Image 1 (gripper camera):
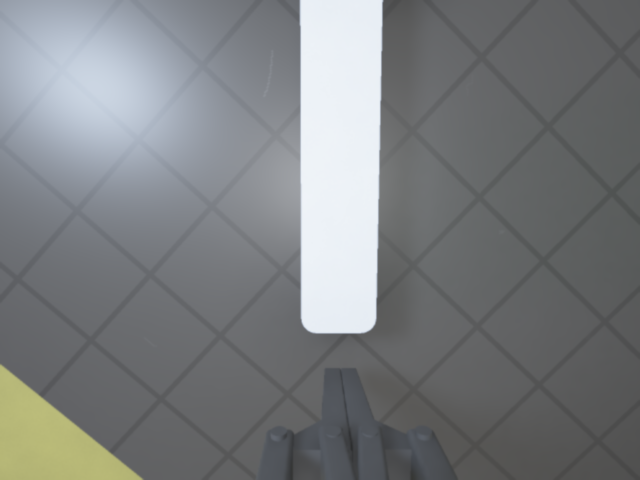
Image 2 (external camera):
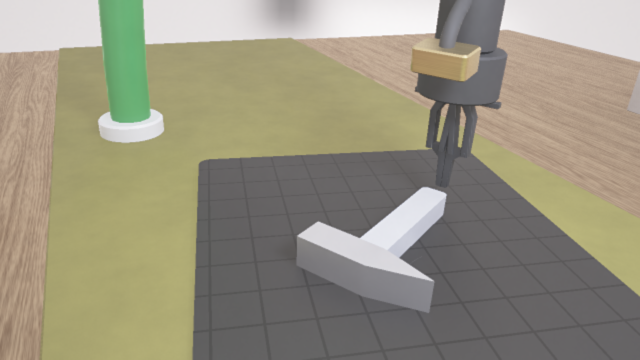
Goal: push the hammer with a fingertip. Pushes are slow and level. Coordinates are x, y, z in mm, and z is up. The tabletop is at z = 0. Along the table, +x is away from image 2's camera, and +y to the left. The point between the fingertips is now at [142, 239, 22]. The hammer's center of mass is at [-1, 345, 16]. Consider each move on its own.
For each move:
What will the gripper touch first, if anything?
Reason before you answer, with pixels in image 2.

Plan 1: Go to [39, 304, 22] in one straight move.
Path of the gripper's tip: [441, 185] to [398, 231]
Height above the table: 22 mm to 22 mm
After 16 mm, a finger hits the hammer at [435, 190].
Answer: The hammer

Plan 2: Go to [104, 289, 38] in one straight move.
Path of the gripper's tip: [441, 185] to [404, 186]
Height above the table: 22 mm to 38 mm
Nothing is in the way.
Answer: Nothing

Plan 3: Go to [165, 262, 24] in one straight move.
Path of the gripper's tip: [441, 185] to [418, 173]
Height above the table: 22 mm to 24 mm
Nothing is in the way.
Answer: Nothing
